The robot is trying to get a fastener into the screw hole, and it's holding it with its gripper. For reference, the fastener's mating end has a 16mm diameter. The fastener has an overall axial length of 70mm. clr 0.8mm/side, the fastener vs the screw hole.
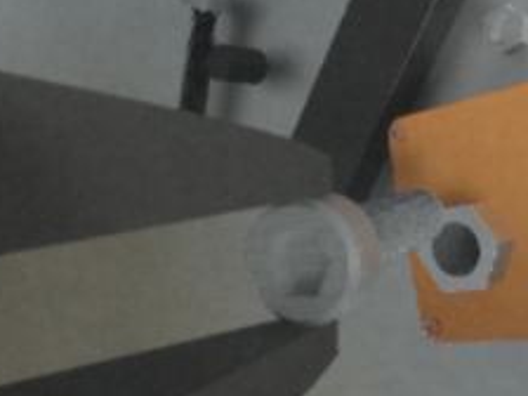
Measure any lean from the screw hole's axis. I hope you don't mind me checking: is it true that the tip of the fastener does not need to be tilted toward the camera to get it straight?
No
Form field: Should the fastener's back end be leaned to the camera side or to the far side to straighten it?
The back end should be leaned 13° to the far side.
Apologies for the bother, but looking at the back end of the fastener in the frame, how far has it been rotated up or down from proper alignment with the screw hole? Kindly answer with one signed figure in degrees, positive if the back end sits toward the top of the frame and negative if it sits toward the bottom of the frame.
-5°
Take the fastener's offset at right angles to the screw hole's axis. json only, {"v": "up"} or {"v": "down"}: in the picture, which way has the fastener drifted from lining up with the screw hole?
{"v": "up"}
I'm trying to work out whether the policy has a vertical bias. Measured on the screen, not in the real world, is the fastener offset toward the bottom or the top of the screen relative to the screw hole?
Top
